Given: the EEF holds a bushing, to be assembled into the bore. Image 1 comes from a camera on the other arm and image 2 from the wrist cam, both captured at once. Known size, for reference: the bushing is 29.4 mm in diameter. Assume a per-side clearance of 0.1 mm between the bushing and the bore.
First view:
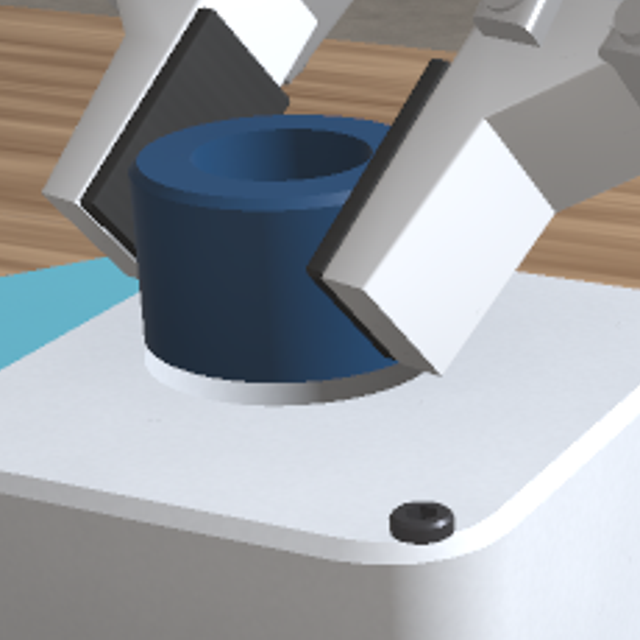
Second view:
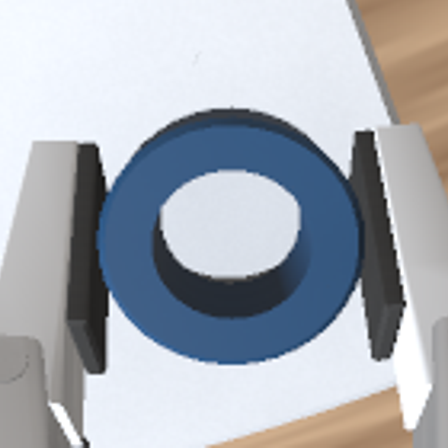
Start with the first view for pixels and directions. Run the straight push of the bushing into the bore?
Yes. It's lined up and straight, so slide it straight in.
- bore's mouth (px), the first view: (293, 349)
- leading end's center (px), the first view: (292, 328)
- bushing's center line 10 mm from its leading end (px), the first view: (286, 229)
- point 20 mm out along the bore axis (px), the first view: (280, 150)
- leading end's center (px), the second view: (230, 218)
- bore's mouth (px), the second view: (230, 215)
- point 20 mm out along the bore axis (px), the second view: (232, 246)
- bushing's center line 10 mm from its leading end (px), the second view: (231, 233)
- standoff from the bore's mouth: 2.2 mm
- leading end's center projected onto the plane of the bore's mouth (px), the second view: (230, 215)
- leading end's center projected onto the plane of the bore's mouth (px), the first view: (294, 349)
